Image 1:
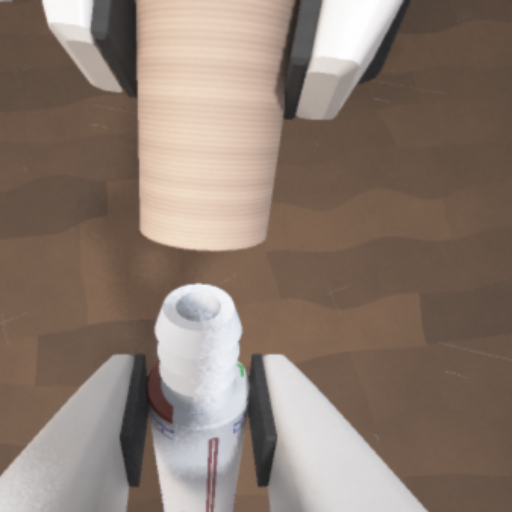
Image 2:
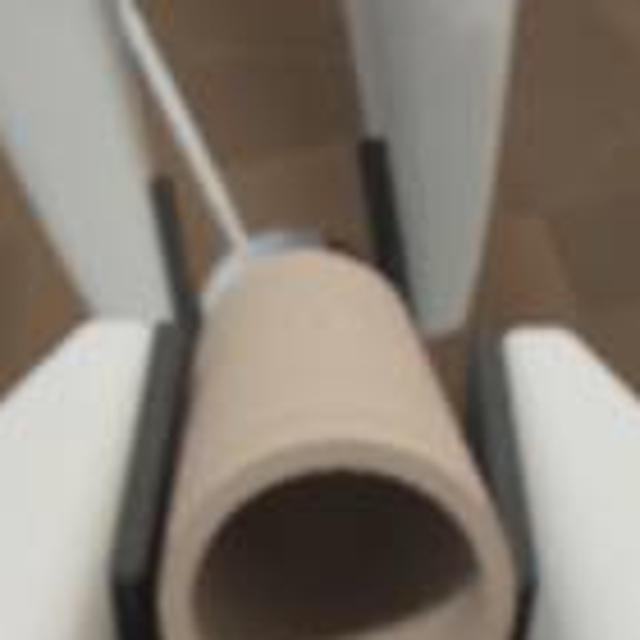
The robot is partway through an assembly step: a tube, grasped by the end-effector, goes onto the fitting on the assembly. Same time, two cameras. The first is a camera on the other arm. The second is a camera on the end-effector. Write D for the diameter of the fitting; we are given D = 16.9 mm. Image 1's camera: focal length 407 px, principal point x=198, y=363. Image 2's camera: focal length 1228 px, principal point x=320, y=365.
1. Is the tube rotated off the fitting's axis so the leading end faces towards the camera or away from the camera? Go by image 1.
towards
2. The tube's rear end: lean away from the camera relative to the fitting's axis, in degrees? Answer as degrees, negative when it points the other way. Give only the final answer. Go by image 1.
16.0
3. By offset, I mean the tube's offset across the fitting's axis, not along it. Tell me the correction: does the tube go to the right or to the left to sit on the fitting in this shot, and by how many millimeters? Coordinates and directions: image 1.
To the left, 0.8 millimeters
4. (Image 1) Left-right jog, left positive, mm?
0.8 mm
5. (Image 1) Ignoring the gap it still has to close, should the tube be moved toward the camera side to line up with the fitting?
Yes
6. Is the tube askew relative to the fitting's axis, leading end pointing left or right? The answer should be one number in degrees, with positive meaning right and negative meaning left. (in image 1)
-3.1
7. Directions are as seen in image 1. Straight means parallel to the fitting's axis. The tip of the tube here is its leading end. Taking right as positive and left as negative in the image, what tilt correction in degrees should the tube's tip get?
3.1°
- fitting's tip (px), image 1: x=198, y=306
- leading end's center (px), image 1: x=203, y=232
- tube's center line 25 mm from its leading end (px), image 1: x=215, y=42
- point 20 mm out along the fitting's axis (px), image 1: x=198, y=203
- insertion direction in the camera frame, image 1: [0.00, 0.66, 0.75]
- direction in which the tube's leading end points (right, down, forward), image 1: [-0.06, 0.84, 0.54]
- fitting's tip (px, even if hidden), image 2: x=303, y=326
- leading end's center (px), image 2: x=307, y=358
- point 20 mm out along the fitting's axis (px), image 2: x=313, y=325
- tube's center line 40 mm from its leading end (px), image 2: x=330, y=545
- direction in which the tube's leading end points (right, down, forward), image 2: [-0.05, -0.31, 0.95]
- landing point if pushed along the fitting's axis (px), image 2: x=301, y=355
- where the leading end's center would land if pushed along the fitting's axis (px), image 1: x=202, y=295
